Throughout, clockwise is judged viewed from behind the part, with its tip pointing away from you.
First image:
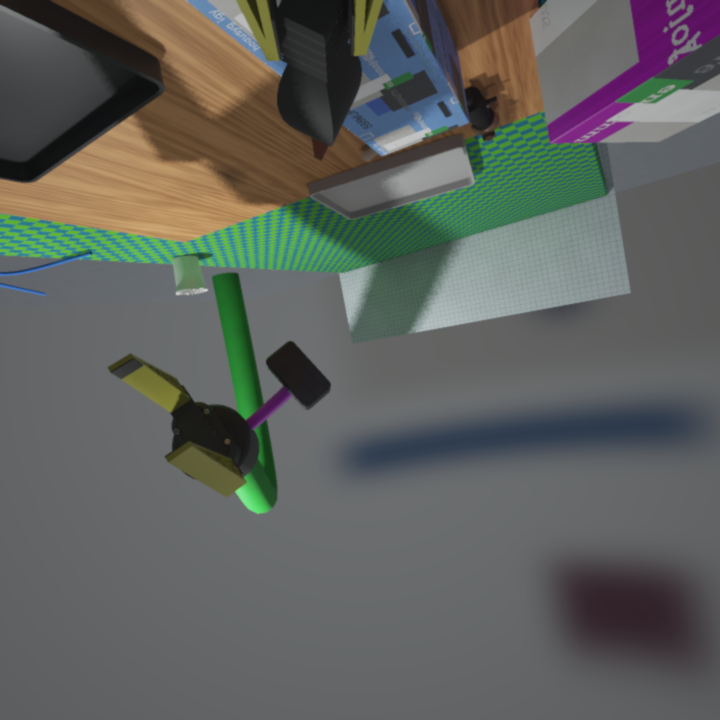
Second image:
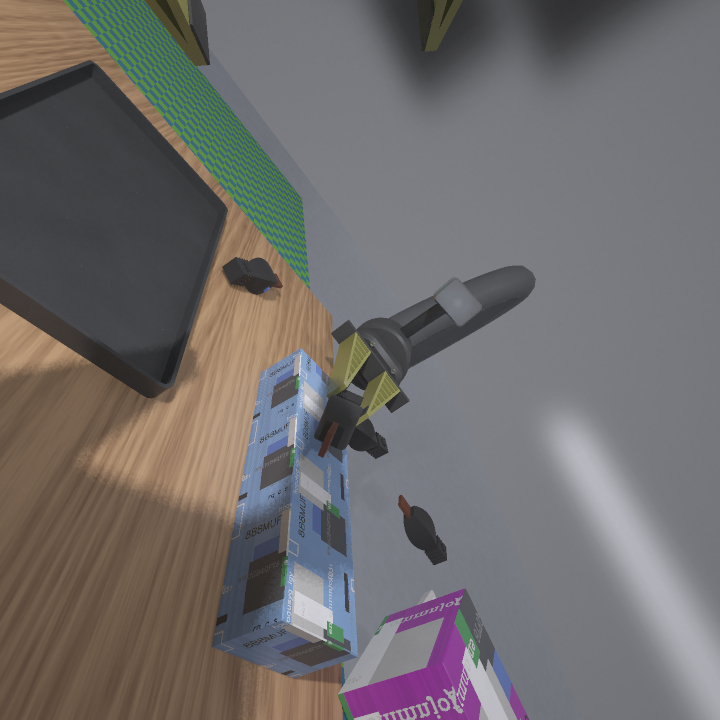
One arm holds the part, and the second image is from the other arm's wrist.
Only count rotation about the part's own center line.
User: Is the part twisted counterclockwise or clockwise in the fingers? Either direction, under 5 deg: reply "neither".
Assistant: clockwise
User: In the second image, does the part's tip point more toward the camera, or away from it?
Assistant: toward
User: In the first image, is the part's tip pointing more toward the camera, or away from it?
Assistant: away
